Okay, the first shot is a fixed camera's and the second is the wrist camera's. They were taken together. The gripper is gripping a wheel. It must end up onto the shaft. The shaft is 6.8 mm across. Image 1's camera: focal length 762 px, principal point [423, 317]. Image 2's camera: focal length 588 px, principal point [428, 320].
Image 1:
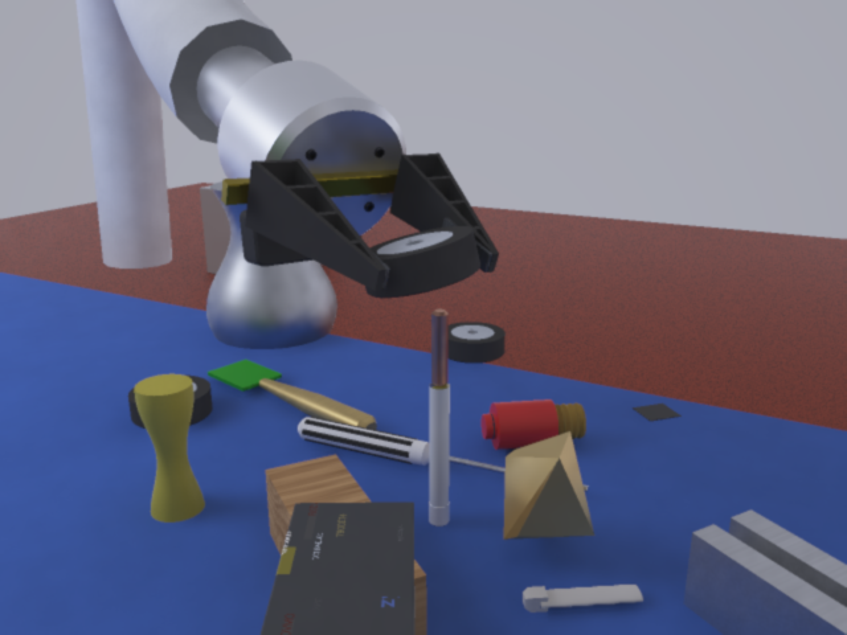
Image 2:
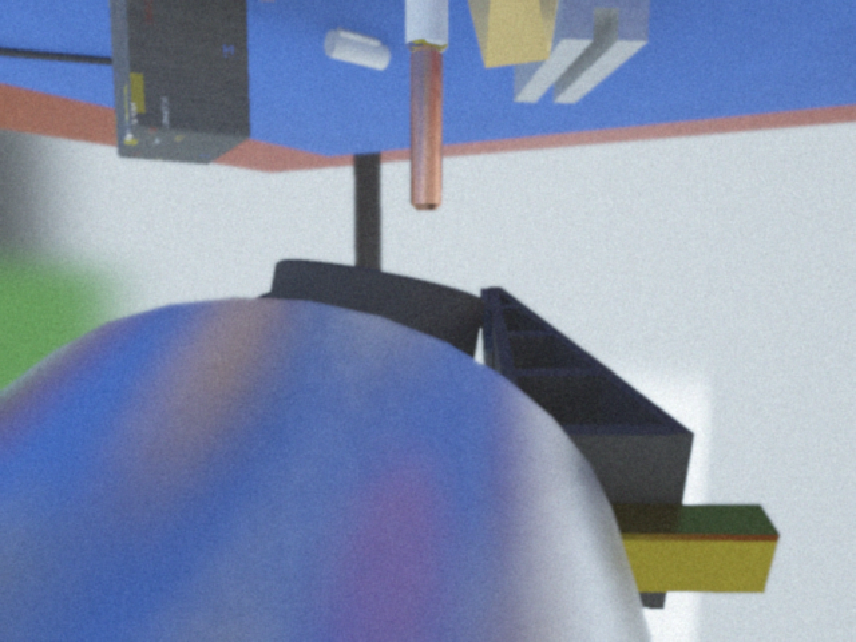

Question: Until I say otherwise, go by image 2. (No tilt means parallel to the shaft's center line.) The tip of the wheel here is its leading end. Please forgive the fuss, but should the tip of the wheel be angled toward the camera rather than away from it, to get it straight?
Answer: Yes
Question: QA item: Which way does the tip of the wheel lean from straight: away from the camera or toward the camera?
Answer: The tip leans 9° away from the camera.
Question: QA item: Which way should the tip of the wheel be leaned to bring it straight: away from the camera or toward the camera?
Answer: The tip should be leaned 9° toward the camera.
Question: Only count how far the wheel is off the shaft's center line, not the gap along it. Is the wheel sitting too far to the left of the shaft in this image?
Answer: Yes
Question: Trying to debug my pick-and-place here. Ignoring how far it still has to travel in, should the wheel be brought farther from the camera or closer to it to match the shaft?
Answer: Closer
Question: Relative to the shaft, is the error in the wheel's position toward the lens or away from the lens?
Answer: Away from the lens
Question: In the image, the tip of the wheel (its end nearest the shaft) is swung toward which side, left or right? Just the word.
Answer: right
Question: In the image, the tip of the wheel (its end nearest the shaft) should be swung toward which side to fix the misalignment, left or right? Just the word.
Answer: left
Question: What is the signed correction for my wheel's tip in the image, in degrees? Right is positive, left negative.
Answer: -10°
